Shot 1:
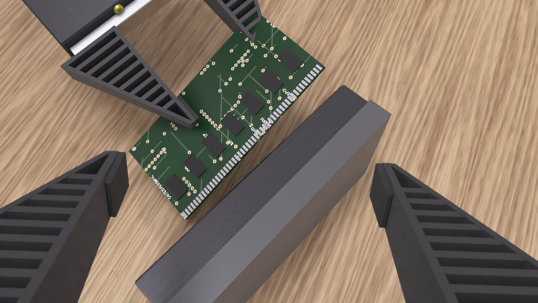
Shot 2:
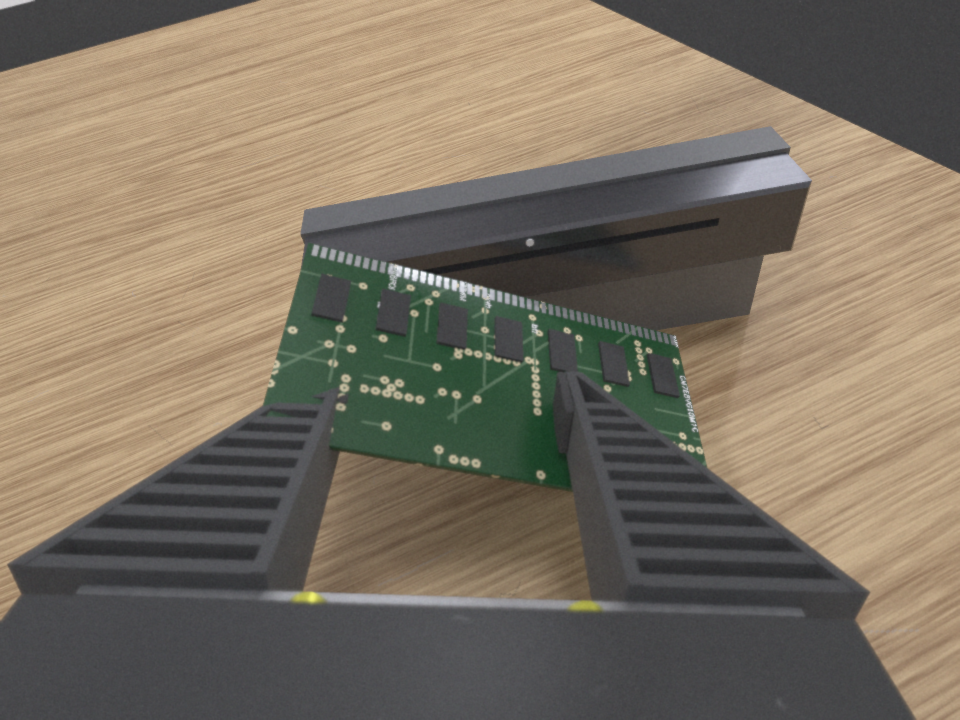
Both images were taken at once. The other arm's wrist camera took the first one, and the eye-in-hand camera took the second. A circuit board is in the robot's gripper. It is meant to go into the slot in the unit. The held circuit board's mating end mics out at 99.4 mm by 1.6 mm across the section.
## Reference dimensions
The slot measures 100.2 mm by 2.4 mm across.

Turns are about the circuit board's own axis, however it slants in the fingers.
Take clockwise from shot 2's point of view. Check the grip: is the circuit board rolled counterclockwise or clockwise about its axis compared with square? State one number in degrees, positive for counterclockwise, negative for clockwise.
-16
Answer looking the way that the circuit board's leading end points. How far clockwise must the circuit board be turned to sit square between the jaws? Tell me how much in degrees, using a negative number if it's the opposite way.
-16
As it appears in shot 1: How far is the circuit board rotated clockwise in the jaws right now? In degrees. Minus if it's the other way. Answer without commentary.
-16
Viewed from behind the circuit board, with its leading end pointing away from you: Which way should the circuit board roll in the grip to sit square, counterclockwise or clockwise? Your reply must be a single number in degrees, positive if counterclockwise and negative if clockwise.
16
